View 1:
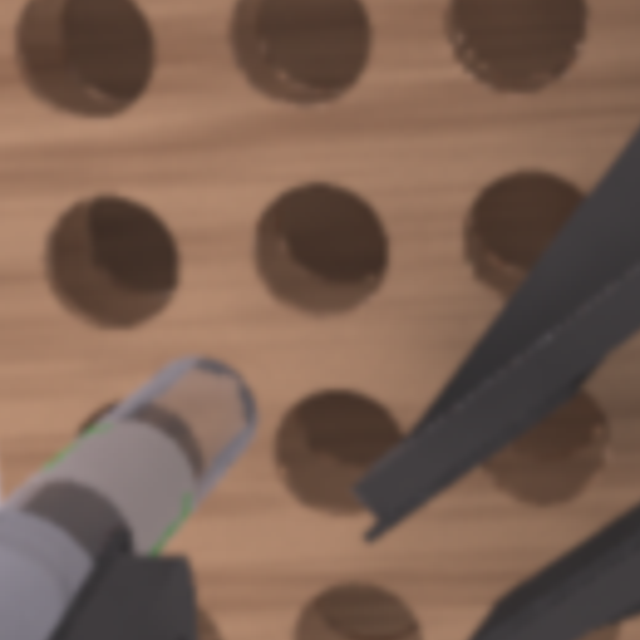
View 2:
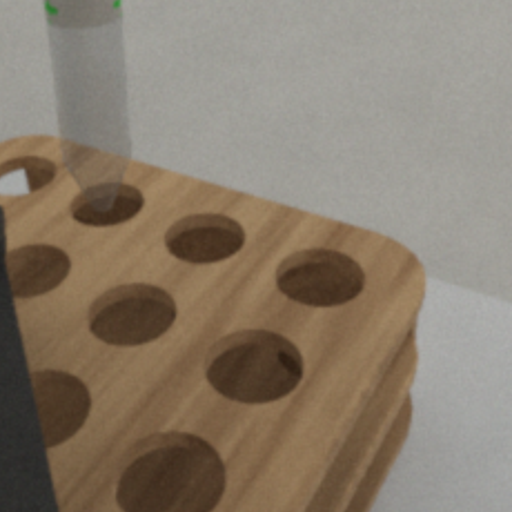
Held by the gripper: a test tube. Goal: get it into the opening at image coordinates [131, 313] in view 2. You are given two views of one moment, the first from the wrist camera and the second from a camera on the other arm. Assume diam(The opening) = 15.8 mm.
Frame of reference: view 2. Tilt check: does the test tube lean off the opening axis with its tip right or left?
Left
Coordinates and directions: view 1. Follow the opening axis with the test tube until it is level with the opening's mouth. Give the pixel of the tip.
(243, 362)
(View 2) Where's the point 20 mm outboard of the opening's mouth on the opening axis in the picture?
(118, 220)
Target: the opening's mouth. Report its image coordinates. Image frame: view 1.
(320, 251)
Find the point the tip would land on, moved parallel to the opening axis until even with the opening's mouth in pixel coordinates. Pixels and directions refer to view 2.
(110, 258)
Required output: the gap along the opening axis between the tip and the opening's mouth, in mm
12
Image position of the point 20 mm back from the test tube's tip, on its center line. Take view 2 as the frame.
(93, 109)
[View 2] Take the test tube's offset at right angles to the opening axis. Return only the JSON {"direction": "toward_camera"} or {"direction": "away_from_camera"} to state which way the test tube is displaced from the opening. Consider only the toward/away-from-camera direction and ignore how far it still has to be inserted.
{"direction": "away_from_camera"}
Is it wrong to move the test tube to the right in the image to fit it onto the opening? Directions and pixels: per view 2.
No
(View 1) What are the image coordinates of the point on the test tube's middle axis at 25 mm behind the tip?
(163, 449)
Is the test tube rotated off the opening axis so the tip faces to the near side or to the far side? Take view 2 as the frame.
Near side
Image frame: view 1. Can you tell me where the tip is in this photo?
(225, 388)
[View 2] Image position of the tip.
(102, 207)
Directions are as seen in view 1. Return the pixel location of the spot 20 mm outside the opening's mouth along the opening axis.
(295, 286)
